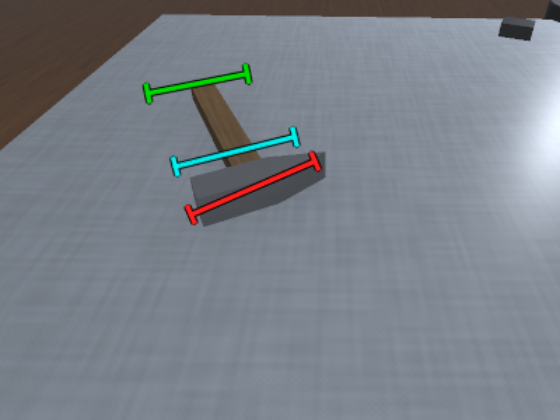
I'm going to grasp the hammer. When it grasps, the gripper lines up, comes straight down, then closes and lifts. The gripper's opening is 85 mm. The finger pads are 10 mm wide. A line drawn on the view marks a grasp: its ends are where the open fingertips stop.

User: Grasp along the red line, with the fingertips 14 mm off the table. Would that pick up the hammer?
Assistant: No.
